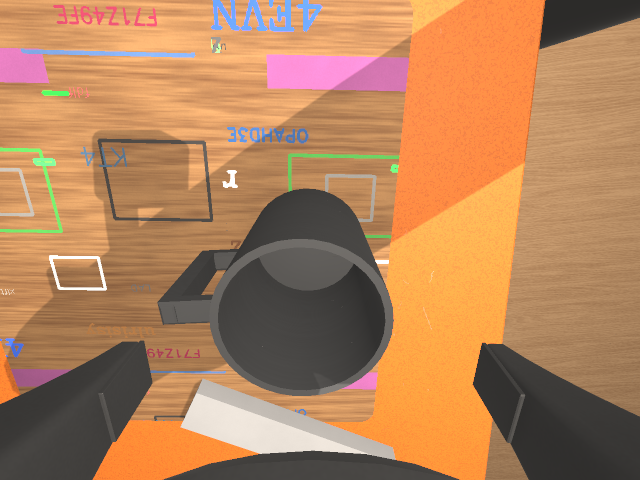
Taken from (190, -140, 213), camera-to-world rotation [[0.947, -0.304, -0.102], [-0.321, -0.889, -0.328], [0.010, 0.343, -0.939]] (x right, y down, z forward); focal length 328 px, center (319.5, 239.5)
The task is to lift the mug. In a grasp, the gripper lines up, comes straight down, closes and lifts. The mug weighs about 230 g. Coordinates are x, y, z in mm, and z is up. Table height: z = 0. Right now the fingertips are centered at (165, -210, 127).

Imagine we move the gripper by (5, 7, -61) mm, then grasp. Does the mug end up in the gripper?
Yes.

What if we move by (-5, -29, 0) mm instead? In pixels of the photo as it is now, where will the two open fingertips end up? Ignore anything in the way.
(177, 428) and (477, 429)

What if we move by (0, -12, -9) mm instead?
(176, 370) and (471, 371)

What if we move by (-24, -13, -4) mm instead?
(112, 400) and (412, 402)

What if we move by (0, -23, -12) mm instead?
(193, 386) and (472, 387)

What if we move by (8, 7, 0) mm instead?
(160, 338) and (497, 340)

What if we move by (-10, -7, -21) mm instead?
(159, 345) and (430, 347)

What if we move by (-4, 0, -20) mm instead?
(163, 328) and (441, 330)
